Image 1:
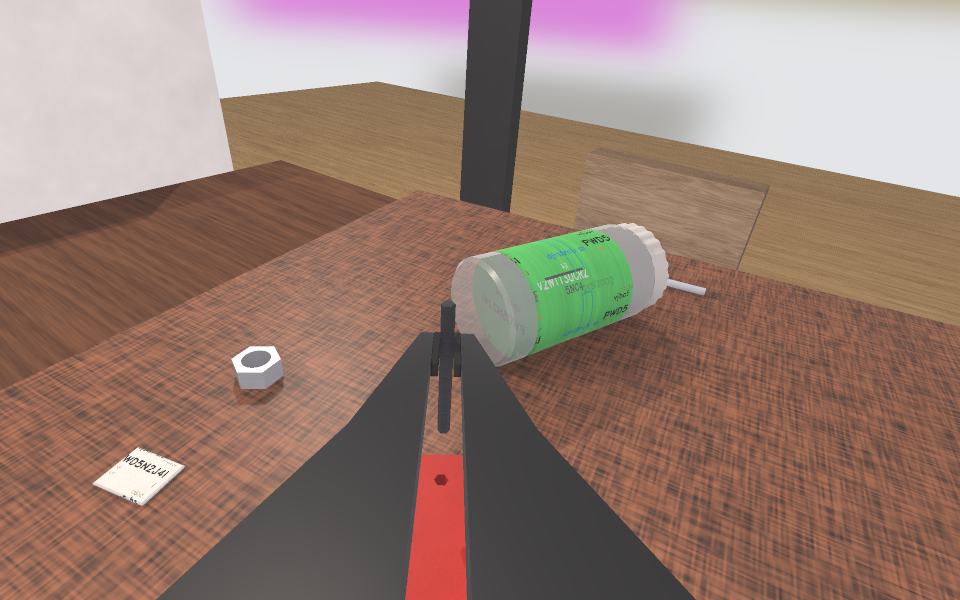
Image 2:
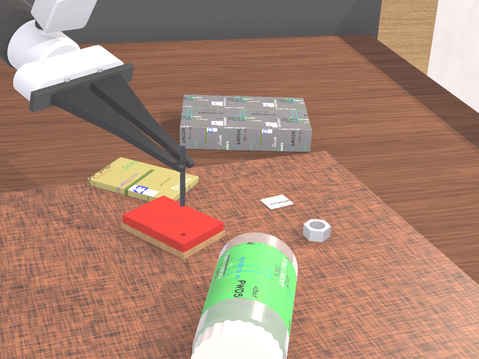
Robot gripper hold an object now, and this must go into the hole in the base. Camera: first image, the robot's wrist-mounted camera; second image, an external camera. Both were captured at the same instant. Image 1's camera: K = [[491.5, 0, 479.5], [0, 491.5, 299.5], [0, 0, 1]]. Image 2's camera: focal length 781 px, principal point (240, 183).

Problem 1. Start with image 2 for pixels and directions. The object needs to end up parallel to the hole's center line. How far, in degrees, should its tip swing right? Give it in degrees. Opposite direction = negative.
0
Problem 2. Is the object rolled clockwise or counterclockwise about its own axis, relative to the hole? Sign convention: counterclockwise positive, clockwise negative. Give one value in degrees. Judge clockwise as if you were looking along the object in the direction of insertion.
0
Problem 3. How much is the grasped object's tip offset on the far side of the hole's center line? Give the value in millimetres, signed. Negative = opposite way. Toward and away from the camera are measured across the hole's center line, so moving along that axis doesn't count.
+0.2
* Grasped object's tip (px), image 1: (443, 430)
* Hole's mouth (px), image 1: (441, 479)
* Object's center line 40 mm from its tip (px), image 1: (447, 332)
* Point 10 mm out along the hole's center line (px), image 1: (442, 460)
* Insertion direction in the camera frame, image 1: [-0.07, 0.85, 0.52]
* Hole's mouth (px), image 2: (182, 234)
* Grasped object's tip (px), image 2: (182, 205)
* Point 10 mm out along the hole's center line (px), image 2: (182, 223)
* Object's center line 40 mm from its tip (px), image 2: (182, 158)
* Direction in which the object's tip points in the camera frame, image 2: [-0.04, 0.89, 0.45]
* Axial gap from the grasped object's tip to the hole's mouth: 25.4 mm
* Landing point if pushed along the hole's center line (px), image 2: (182, 234)
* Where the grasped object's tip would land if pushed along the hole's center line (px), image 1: (441, 480)
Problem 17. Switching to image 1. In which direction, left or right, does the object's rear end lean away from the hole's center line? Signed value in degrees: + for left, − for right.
0
